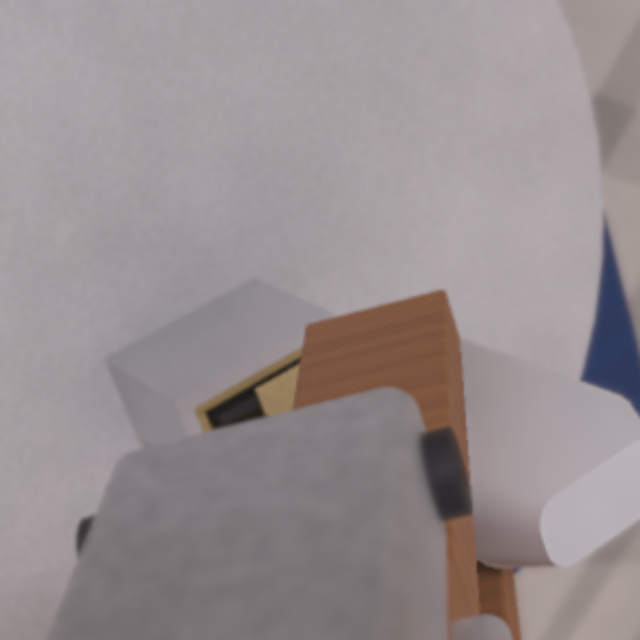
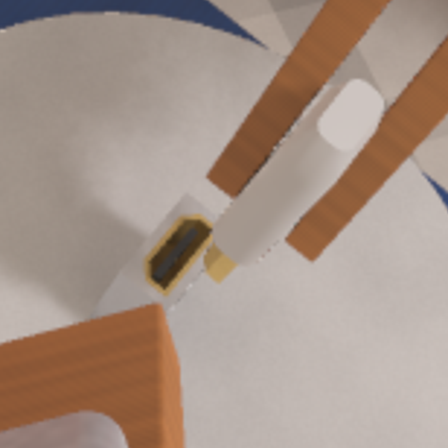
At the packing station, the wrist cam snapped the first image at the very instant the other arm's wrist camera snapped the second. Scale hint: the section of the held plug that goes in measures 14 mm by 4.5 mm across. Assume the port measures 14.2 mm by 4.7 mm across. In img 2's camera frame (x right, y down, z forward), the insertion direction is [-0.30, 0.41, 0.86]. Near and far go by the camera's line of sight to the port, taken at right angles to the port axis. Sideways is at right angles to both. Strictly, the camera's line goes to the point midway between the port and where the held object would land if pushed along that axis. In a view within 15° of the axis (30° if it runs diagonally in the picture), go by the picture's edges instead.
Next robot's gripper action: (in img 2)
Swing the held plug's back end 3° to the left, pivoting on its tip. Shift the held plug 6 mm to the left and 1 mm further from the camera. Then push it straight in.
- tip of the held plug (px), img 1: (324, 373)
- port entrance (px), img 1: (271, 397)
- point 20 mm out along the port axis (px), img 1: (375, 455)
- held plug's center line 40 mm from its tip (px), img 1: (588, 494)
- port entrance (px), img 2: (177, 250)
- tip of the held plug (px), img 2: (231, 244)
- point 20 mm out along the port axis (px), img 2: (219, 192)
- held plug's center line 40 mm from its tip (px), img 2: (344, 122)
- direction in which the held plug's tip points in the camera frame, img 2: [-0.34, 0.39, 0.86]
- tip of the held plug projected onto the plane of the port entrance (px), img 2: (204, 279)
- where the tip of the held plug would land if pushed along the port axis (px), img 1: (261, 341)
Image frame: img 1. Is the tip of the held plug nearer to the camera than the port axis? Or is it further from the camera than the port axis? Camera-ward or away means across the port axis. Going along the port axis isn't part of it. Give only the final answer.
nearer
